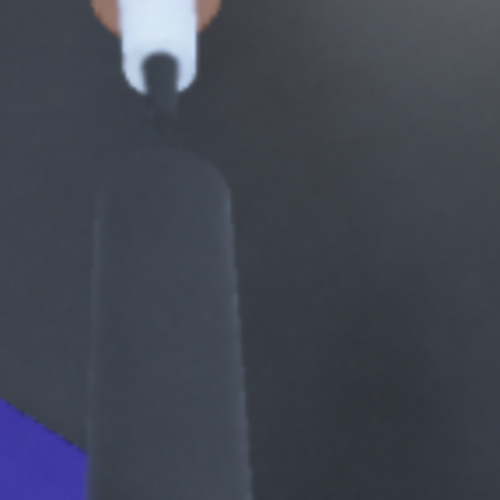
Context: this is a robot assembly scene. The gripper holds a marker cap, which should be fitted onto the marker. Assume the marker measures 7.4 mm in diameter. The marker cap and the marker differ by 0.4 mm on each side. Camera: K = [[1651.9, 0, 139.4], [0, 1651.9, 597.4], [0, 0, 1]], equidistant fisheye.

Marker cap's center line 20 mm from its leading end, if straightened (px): (170, 364)
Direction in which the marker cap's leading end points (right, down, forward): [0.00, -0.74, 0.67]
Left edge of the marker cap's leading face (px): (96, 203)
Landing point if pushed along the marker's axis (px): (160, 143)
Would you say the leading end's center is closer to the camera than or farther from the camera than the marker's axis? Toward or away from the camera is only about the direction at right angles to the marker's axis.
Farther
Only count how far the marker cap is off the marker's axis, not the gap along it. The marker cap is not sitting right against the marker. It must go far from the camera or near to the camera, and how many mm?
Near to the camera, by 3 mm.
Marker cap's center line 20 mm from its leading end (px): (165, 347)
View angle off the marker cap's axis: 34°
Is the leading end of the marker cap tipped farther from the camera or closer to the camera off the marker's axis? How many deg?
5° farther
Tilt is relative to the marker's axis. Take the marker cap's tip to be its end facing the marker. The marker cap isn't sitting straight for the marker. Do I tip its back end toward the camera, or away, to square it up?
Away
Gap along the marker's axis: 8 mm
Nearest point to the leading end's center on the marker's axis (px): (165, 176)
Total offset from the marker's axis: 3 mm
